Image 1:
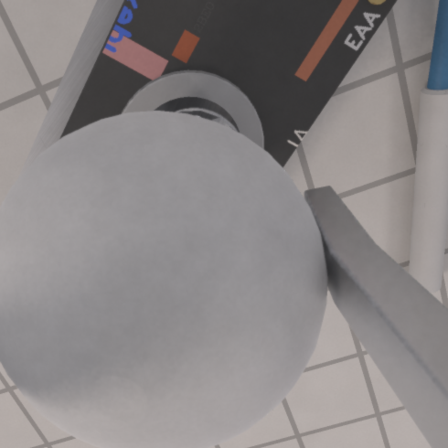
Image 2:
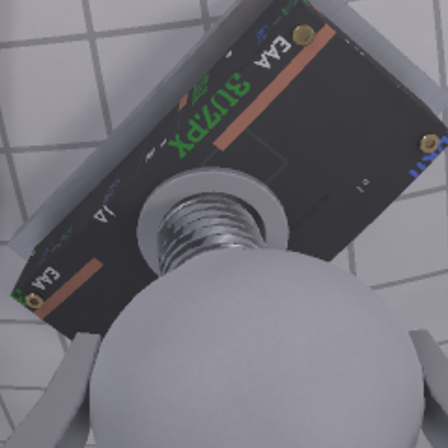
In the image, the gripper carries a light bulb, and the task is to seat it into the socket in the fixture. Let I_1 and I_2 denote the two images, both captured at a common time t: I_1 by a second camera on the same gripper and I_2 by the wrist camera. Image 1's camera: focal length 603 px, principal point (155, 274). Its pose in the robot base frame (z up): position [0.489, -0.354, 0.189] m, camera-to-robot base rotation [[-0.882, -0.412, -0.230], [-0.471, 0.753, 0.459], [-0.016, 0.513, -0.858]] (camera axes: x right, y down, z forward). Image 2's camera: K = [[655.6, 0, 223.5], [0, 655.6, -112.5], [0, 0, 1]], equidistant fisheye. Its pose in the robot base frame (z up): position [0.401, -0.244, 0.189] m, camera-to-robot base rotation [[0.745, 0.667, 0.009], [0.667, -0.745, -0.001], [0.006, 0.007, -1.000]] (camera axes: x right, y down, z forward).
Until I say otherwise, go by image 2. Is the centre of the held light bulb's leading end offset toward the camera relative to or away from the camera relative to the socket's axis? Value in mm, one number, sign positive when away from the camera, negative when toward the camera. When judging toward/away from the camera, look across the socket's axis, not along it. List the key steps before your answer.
Image 2: leading end at (206, 237), socket at (212, 237)
Image 1: leading end at (195, 155), socket at (188, 150)
Let g be the gap along the axis, d the offset away from image 2's camera, and s the offset to the right in image 2
s ≈ -1.4 mm
In image 2 it looks 0.1 mm out along the axis: 0.51 g + 0.86 d + 0.01 s = 0.1
In image 1 it looks 1.5 mm out along the axis: 0.33 g - 0.94 d + 0.09 s = 1.5
Solving: g = 2.0 mm, d = -1.0 mm
=> -1.0
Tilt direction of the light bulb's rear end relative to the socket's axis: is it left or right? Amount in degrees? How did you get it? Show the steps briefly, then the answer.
Leading end at (206, 237)
50 mm back along its center line: (246, 367)
If it were straight, that would be at (202, 368)
The difference has a component of 44.1 px right
At about 5.52 px/mm, that's 44.1 / 5.52 = 8.0 mm
Its rear end leans asin(8.0 / 50) = 9° that way, so its leading end points left
=> Right, 9°
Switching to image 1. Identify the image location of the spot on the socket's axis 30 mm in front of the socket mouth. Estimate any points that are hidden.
(193, 197)
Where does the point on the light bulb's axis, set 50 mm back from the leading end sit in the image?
(163, 255)
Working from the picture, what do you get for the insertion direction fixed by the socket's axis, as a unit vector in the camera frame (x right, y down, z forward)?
[0.02, -0.51, 0.86]
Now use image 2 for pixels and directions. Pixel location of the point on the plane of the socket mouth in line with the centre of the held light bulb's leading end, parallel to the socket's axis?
(207, 233)
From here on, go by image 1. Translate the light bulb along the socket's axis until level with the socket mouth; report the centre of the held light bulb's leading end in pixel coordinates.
(195, 152)
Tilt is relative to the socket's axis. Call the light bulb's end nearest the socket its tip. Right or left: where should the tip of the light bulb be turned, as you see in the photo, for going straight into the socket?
left
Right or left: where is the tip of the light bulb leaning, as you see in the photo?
right
